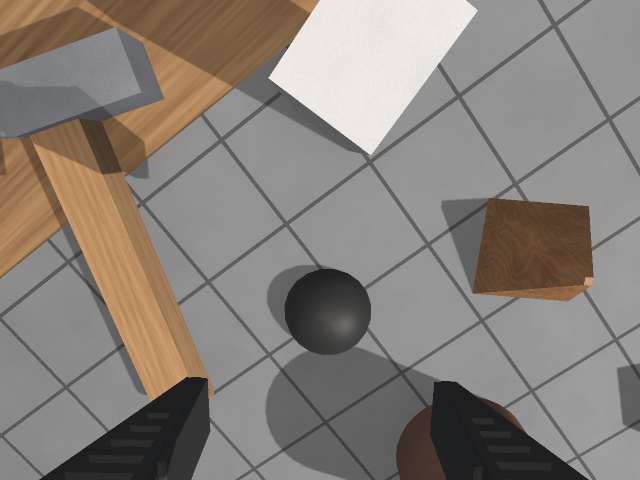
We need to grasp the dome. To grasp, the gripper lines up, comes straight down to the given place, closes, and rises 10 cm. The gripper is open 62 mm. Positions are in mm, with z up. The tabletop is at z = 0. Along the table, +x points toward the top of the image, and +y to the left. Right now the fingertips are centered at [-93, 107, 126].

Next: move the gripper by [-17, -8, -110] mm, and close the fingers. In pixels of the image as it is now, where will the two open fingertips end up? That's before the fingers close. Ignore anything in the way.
[278, 311] and [393, 313]

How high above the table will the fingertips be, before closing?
17 mm

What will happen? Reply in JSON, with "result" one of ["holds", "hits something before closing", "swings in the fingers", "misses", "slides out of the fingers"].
{"result": "slides out of the fingers"}

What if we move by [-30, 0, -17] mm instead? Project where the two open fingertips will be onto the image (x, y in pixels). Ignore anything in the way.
[228, 454] and [413, 457]

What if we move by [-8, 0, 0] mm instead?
[211, 431] and [429, 434]

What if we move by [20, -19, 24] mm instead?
[263, 390] and [555, 395]

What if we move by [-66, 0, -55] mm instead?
[250, 464] and [392, 466]
